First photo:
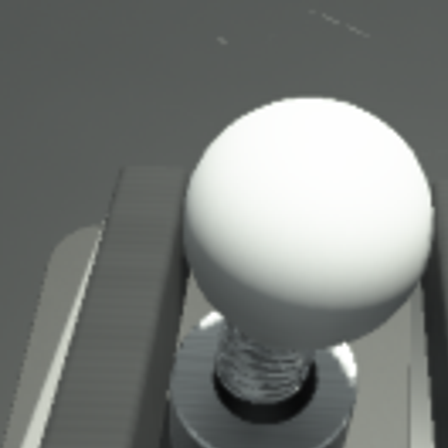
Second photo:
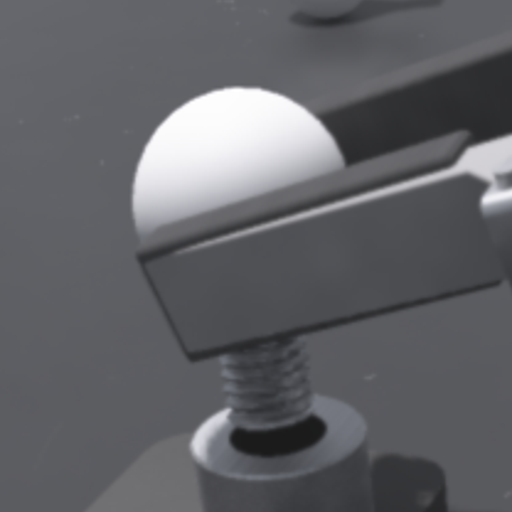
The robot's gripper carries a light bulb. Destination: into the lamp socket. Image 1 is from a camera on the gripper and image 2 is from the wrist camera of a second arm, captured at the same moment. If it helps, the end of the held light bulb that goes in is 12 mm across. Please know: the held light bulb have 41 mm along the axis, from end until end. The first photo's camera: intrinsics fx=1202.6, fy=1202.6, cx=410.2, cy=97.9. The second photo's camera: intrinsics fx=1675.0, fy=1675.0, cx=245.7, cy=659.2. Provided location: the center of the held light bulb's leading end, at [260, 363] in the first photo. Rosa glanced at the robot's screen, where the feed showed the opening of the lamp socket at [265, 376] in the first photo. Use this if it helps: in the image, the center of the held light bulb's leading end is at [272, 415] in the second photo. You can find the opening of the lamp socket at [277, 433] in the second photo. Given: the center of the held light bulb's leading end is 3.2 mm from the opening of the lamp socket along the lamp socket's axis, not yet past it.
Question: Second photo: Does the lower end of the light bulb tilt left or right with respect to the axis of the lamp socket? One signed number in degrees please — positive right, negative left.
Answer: 1

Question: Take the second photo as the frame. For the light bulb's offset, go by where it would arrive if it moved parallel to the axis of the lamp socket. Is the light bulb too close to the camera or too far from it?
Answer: Too close

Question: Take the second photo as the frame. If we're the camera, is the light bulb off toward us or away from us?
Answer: toward us

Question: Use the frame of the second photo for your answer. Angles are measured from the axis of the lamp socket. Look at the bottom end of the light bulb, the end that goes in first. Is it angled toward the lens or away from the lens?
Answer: toward

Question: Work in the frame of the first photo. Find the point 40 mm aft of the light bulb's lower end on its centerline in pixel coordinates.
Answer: [335, 146]

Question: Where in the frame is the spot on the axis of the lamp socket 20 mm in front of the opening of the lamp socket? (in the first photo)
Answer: [277, 290]

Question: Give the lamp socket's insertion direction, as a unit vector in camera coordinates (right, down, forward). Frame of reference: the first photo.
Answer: [-0.15, 0.66, 0.74]

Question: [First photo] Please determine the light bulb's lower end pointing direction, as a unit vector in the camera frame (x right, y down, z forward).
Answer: [-0.27, 0.70, 0.66]

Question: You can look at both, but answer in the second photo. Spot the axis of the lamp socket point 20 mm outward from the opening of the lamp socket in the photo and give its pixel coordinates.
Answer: [259, 292]

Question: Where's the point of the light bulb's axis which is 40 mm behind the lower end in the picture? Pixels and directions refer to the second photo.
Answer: [227, 101]

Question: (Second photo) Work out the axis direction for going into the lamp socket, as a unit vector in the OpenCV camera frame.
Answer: [0.13, 0.81, 0.57]

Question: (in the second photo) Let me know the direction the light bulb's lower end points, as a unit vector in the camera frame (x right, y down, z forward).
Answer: [0.14, 0.89, 0.44]

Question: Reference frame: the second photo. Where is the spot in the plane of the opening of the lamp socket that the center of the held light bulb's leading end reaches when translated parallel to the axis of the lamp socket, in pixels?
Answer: [275, 436]

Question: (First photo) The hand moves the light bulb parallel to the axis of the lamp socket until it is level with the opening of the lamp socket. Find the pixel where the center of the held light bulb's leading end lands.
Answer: [258, 375]

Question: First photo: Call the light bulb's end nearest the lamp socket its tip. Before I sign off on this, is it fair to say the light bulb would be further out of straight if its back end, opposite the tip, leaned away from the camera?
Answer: Yes
